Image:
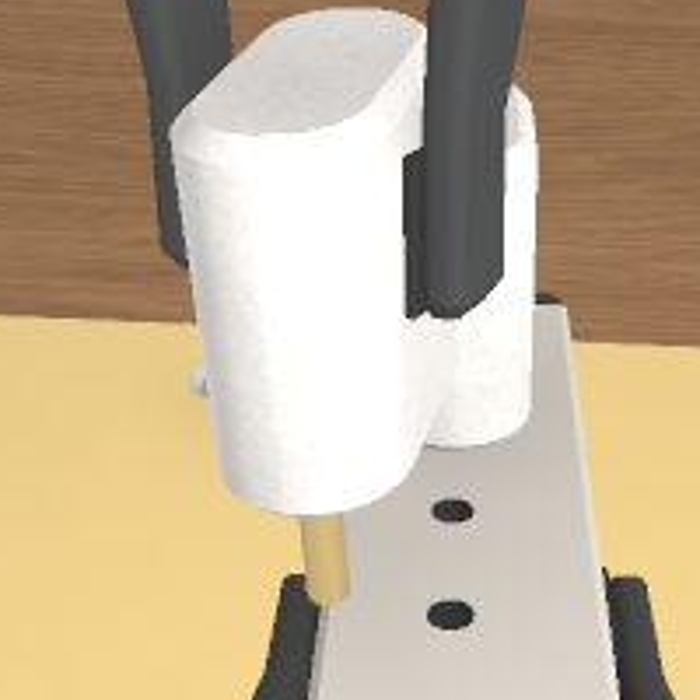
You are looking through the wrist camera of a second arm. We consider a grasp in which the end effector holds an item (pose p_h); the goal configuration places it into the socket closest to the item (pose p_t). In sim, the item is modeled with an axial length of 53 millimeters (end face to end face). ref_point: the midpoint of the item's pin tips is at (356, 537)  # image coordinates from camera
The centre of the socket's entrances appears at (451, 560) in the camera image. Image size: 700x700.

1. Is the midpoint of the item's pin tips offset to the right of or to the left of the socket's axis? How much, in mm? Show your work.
Tip at (356, 537), socket at (451, 560)
Gap along the axis ≈ 3.7 mm
Pushed straight in, it lands at (357, 564)
Its miss has a component of 94.8 px to the left
Scale that way ≈ 9.15 px/mm
Offset = 94.8 / 9.15 = 10.4 mm
Answer: 10.4 mm left
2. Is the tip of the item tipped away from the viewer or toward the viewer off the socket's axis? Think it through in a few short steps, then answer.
Tip at (356, 537)
50 mm back along its center line: (316, 100)
If it were straight, that would be at (339, 89)
The difference has a component of 9.8 px toward the viewer
At about 3.43 px/mm, that's 9.8 / 3.43 = 2.9 mm
Its tail end leans asin(2.9 / 50) = 3° that way, so its tip points away from the viewer
Answer: Away
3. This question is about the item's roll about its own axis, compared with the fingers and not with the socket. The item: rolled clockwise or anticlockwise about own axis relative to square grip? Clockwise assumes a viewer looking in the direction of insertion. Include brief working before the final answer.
Across its tip, its midline runs from (337, 534) to (374, 539)
Square in the fingers, that would run from (339, 532) to (372, 542)
So it's rolled about 14° anticlockwise
Answer: Anticlockwise
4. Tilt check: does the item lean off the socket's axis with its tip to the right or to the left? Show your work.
Tip at (356, 537)
50 mm back along its center line: (316, 100)
If it were straight, that would be at (339, 89)
The difference has a component of 22.3 px to the left
At about 11.0 px/mm, that's 22.3 / 11.0 = 2.0 mm
Its tail end leans asin(2.0 / 50) = 2° that way, so its tip points to the right
Answer: Right
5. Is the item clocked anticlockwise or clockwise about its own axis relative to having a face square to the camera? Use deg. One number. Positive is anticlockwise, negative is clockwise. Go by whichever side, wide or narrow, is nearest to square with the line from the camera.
-20
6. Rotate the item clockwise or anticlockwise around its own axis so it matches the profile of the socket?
Anticlockwise
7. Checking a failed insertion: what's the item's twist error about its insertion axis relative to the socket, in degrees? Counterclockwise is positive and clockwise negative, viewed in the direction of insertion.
-13°
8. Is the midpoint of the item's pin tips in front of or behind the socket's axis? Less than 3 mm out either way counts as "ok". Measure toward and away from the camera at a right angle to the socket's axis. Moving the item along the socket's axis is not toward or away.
ok
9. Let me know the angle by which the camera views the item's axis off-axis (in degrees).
52
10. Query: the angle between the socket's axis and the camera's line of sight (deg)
54
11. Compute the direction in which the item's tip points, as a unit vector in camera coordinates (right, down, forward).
[0.04, 0.86, 0.51]
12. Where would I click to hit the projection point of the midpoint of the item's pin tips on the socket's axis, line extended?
(451, 532)
